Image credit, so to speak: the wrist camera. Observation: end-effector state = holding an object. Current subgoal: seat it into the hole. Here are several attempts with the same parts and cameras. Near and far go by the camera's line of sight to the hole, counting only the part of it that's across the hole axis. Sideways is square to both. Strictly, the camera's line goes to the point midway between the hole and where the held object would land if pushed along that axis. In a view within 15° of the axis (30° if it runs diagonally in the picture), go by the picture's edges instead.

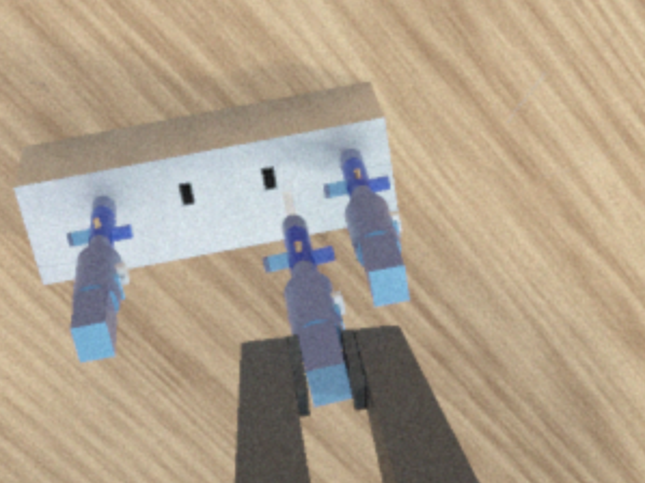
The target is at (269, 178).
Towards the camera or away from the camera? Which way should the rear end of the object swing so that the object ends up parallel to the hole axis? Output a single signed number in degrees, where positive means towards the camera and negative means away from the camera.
2

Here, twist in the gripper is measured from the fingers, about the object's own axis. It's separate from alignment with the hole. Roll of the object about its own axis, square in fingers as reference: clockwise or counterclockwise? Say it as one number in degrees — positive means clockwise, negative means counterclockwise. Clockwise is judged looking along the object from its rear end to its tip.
-8

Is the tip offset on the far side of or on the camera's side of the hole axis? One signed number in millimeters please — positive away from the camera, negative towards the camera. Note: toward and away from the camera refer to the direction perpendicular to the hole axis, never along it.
-0.1

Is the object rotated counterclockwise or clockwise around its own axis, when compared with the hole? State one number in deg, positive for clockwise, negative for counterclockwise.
-2
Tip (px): (288, 200)

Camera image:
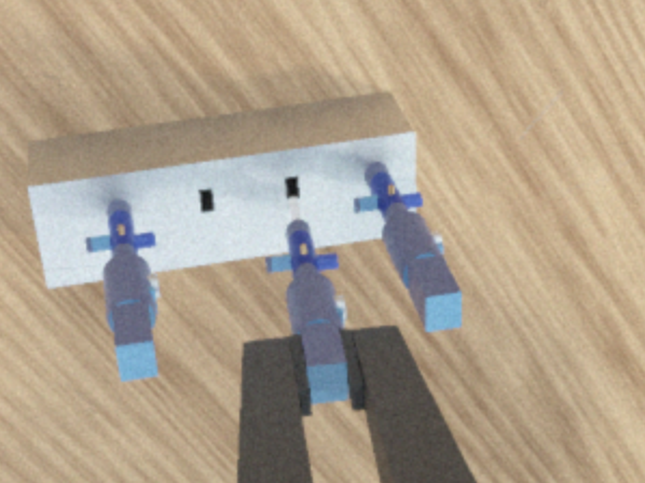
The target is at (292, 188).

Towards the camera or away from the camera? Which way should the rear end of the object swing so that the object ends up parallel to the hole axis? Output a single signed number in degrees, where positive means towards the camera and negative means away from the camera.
-4

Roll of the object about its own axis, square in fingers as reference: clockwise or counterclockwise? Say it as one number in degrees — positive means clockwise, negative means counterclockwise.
0

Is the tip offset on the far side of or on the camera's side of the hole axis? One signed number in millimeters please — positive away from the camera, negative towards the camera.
2.1

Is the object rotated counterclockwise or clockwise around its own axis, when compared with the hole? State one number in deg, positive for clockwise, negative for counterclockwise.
0
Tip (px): (293, 206)

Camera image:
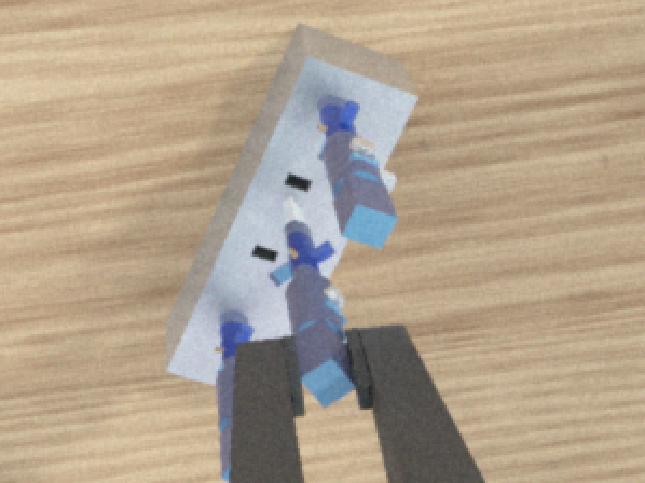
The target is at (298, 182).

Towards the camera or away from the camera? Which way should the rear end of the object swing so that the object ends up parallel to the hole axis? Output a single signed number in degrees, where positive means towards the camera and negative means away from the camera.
0

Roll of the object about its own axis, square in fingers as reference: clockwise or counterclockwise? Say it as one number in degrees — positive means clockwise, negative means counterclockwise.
-30

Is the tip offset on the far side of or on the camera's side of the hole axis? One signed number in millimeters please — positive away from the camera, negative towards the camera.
3.5

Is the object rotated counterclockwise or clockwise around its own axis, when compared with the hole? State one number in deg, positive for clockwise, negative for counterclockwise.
33
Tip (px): (292, 206)

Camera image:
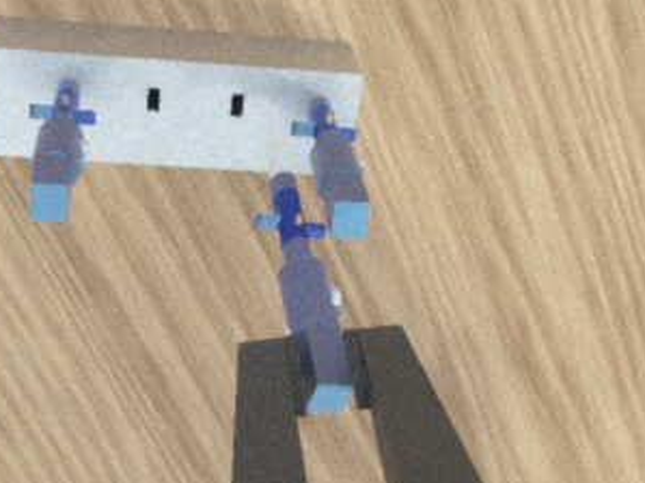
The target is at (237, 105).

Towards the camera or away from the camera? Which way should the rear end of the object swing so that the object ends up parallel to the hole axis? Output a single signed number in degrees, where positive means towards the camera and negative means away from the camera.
19

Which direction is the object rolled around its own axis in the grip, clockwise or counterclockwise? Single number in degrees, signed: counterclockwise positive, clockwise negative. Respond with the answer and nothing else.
-19

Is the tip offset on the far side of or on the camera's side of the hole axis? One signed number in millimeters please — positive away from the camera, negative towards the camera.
-0.7

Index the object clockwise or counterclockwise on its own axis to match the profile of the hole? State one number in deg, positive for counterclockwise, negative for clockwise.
8
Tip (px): (272, 142)

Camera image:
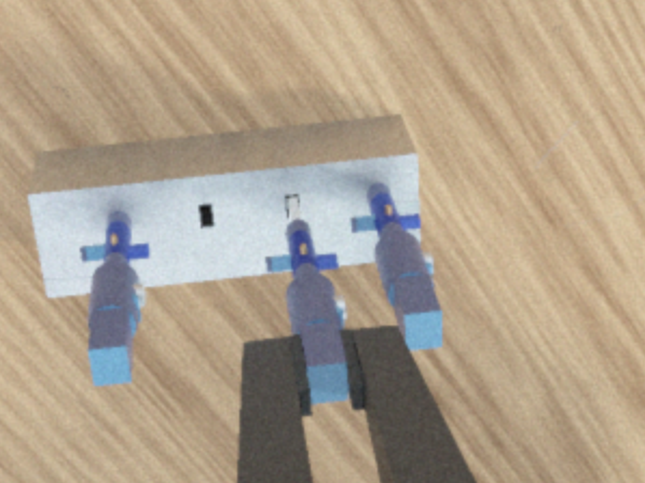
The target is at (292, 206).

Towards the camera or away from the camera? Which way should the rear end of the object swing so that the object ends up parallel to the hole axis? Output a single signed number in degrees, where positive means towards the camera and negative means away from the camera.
0

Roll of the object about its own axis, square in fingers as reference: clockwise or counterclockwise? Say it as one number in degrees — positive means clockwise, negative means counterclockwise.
0

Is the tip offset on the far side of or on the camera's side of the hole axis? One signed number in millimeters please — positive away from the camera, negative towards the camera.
0.0

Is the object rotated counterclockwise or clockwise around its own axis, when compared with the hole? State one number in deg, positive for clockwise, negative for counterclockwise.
0
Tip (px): (293, 206)

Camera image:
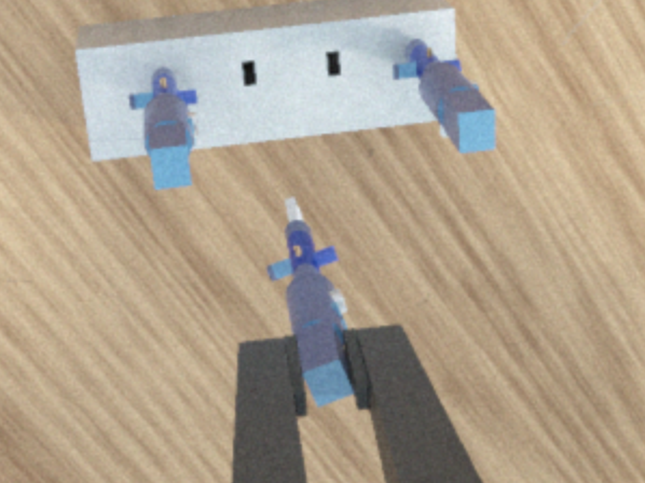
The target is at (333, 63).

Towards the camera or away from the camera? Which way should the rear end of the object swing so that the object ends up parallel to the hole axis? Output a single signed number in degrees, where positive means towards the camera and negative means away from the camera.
4

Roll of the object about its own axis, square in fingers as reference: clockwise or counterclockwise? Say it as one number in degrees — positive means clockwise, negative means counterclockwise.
-17

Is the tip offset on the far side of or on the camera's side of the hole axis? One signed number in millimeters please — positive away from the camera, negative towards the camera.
18.0

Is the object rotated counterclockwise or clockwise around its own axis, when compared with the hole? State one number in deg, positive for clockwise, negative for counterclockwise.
-17
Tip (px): (293, 206)

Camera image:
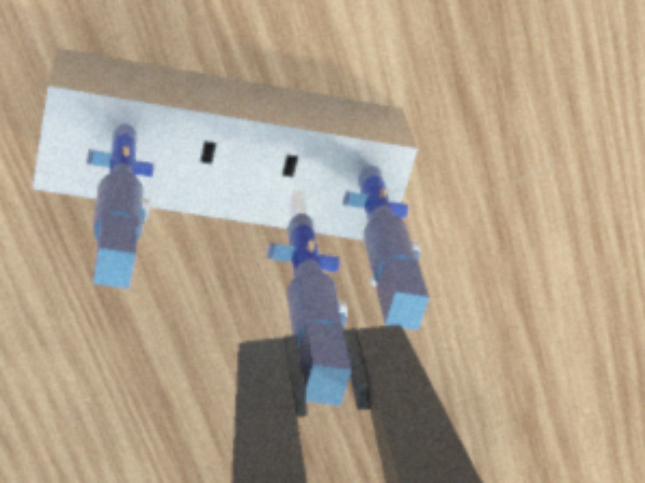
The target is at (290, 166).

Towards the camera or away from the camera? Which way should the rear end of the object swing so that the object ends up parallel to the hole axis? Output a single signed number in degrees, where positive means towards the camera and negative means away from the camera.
0

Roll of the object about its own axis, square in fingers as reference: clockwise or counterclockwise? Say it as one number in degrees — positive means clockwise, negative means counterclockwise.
17

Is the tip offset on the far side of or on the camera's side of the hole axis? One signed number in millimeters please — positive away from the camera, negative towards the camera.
0.0

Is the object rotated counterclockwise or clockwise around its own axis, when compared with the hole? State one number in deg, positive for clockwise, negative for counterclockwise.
0
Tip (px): (295, 199)

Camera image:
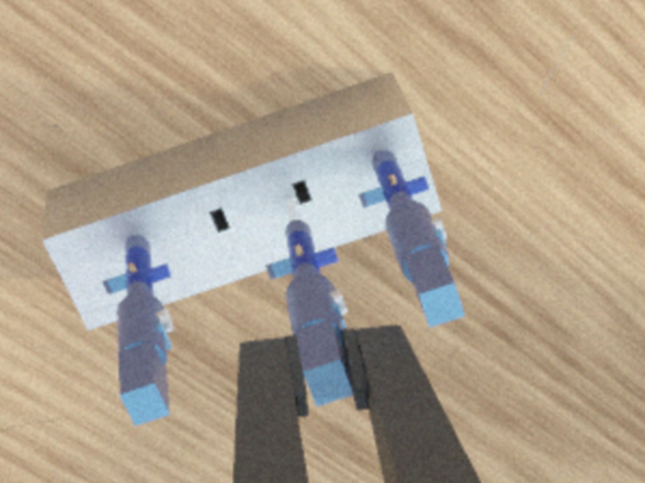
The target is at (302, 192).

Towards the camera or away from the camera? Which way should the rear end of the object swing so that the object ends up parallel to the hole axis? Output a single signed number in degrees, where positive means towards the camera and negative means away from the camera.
-4

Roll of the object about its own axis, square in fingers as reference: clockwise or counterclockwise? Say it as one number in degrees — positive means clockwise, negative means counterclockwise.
-14

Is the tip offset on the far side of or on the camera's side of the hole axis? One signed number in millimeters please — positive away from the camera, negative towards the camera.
2.4

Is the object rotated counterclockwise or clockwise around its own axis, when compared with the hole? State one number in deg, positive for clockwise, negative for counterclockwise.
0
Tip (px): (293, 206)
